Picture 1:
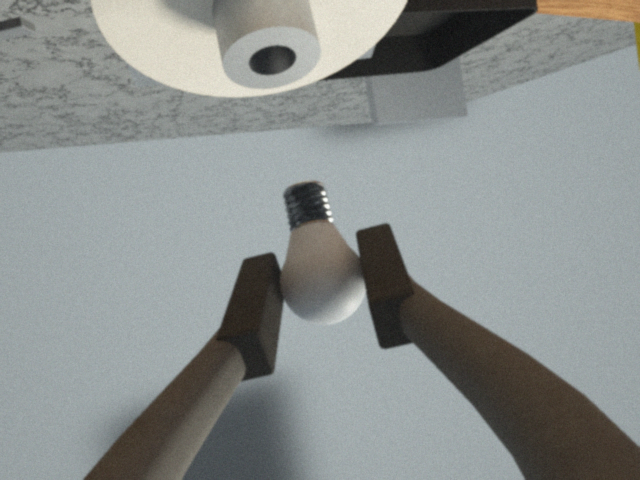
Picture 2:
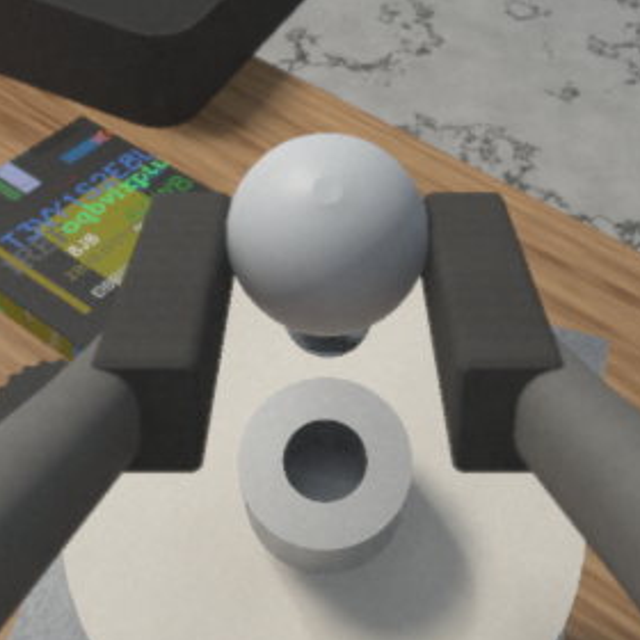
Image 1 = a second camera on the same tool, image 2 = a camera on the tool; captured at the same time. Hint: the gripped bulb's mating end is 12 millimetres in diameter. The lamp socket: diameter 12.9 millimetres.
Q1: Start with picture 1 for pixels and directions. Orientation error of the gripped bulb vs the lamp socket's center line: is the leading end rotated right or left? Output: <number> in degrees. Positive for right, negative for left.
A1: 1
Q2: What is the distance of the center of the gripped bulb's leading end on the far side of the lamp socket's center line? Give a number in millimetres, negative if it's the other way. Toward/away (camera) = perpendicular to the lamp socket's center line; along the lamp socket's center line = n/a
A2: 8.3
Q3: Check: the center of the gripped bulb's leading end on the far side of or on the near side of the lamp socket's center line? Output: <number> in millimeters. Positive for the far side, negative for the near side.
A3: 8.3
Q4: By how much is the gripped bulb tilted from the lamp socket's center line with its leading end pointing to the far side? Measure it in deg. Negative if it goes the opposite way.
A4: 5
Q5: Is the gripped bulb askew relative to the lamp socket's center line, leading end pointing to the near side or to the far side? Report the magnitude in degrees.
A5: 5° to the far side
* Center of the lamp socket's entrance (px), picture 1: (272, 60)
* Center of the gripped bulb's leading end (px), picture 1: (303, 189)
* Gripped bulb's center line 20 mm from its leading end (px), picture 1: (318, 260)
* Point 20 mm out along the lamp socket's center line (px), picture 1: (287, 128)
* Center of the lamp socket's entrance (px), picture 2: (325, 460)
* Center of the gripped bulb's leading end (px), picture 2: (327, 314)
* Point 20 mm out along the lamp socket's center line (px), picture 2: (325, 415)
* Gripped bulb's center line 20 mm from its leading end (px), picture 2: (327, 254)
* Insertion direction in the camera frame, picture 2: [0.00, 0.52, 0.85]
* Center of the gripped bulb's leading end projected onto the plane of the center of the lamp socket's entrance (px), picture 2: (327, 407)
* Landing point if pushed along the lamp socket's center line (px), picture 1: (278, 77)
